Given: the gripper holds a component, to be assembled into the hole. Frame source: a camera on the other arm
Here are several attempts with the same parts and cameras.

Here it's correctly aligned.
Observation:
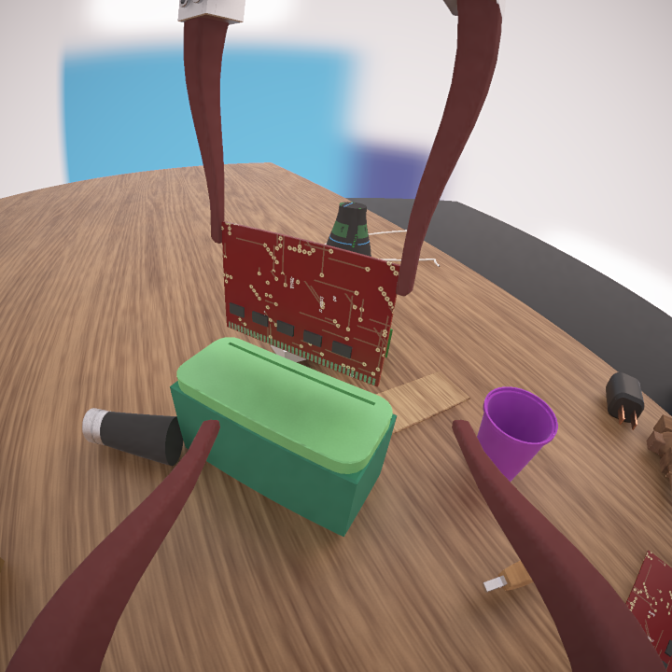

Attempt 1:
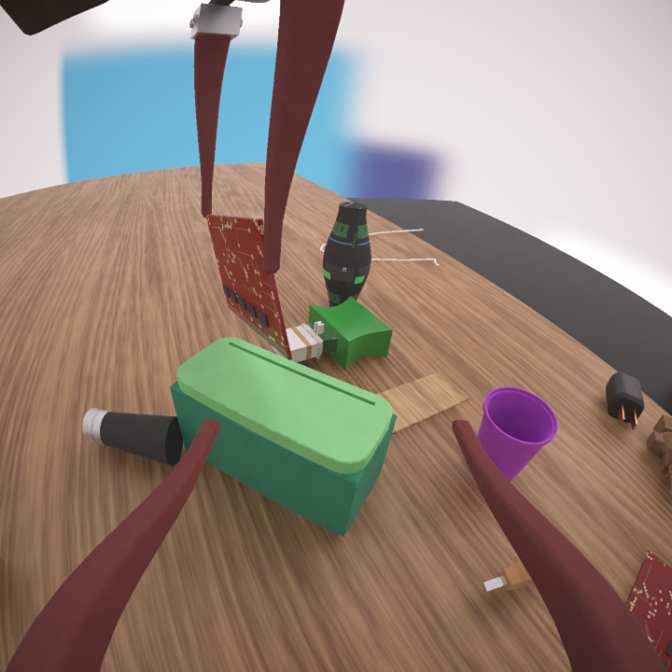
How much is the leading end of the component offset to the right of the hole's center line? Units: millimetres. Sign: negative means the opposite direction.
-19

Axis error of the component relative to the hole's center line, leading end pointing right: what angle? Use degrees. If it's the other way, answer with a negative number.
12.4

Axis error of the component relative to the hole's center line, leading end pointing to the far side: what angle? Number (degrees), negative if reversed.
-8.6

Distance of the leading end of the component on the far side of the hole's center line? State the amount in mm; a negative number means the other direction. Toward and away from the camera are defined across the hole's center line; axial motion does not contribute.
14

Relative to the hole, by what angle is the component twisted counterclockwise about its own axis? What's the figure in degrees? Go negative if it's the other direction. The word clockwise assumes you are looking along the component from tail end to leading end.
-30.3

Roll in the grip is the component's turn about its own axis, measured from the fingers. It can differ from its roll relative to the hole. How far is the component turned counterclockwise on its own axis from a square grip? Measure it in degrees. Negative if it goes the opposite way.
0.6

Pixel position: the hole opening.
(295, 371)

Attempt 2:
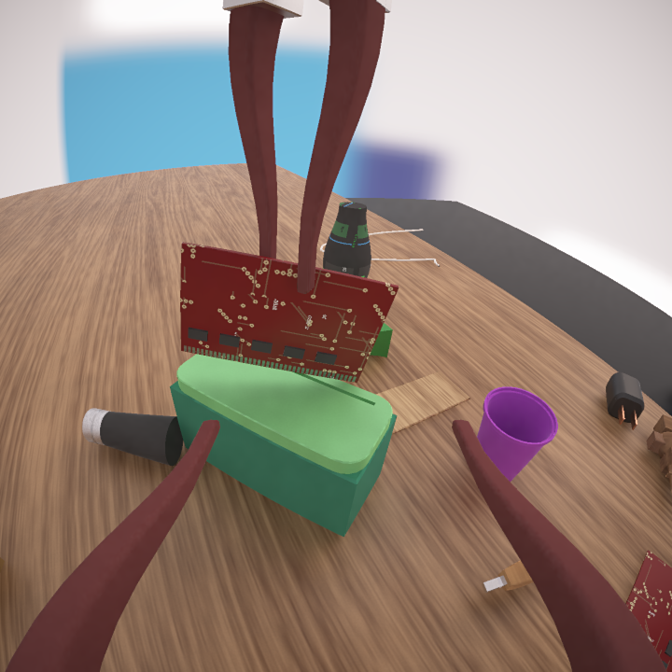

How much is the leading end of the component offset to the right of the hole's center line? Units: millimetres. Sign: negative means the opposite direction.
-12

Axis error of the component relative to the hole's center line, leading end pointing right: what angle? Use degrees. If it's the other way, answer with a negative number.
-8.8

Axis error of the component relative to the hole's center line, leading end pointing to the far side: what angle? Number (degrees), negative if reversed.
8.3

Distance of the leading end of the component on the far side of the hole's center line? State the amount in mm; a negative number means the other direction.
-5

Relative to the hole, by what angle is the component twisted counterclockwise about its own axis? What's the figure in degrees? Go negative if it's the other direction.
29.6

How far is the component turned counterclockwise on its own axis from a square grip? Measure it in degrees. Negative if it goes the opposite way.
29.3

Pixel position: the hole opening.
(295, 371)

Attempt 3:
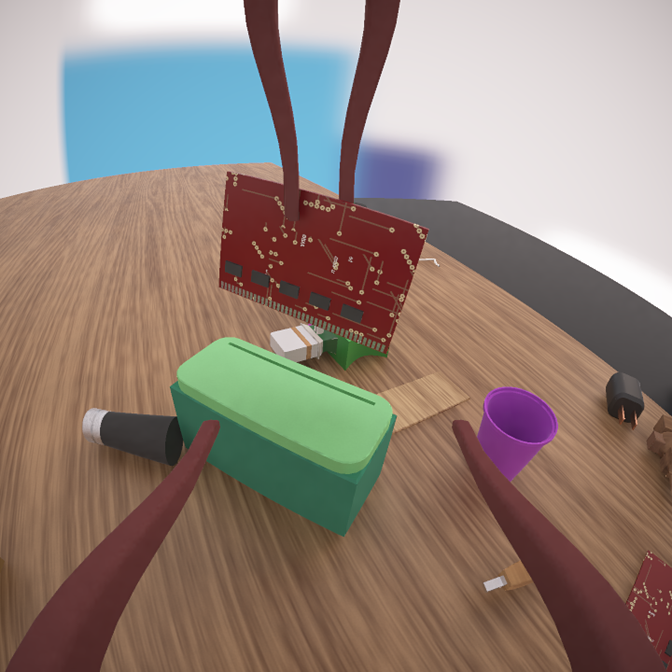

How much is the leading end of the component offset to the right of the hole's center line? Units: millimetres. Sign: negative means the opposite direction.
0

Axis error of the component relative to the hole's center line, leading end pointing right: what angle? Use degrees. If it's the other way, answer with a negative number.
-6.0

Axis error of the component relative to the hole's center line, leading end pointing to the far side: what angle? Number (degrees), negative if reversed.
3.3

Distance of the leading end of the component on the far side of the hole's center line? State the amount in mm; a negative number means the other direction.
0

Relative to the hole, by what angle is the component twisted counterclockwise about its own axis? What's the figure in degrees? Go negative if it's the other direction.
6.2

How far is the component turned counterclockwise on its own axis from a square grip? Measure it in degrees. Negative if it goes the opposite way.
-23.4

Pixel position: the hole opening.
(295, 371)

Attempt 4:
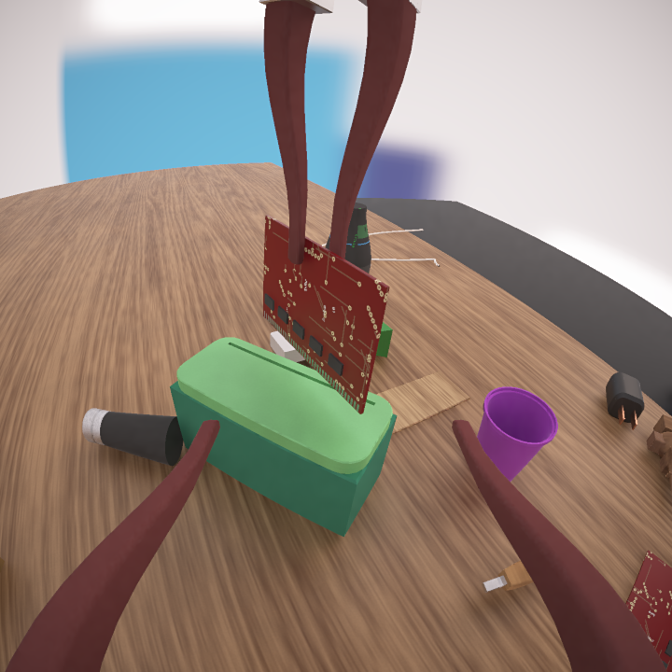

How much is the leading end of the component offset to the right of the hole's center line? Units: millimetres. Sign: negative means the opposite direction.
4

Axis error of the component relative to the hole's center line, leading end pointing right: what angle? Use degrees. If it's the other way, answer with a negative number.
-0.9

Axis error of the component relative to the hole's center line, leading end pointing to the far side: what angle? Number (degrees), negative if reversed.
0.3

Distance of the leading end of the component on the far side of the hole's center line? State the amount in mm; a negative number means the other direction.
-2

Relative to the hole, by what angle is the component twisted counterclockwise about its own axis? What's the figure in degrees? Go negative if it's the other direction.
-26.7

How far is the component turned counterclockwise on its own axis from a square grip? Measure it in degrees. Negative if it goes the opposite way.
-26.7

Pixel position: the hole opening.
(295, 371)
